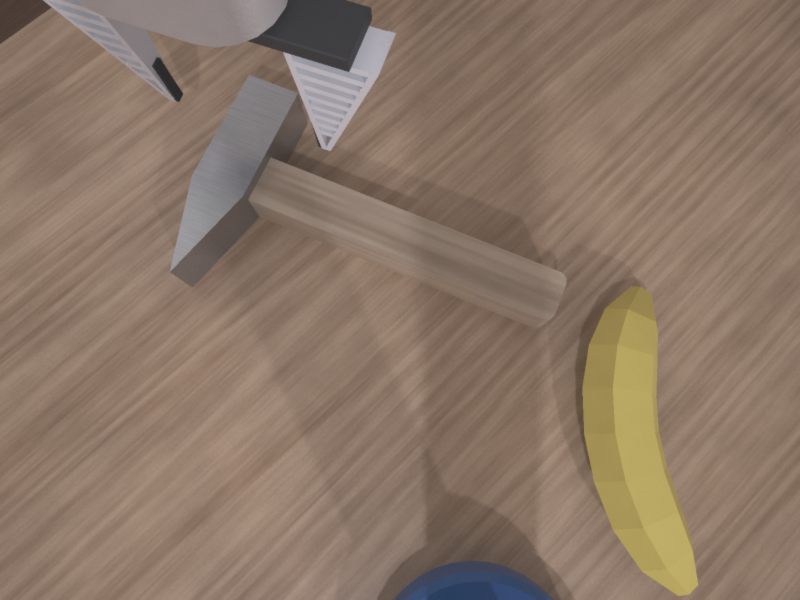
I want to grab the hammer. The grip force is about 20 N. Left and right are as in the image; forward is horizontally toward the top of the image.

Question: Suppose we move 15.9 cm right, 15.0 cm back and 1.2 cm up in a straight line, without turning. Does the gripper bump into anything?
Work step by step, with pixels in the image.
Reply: Path of the gripper's tip: (250, 120) to (640, 459)
Height above the table: 2.6 cm to 3.8 cm
Nothing is in the way.
Answer: No.
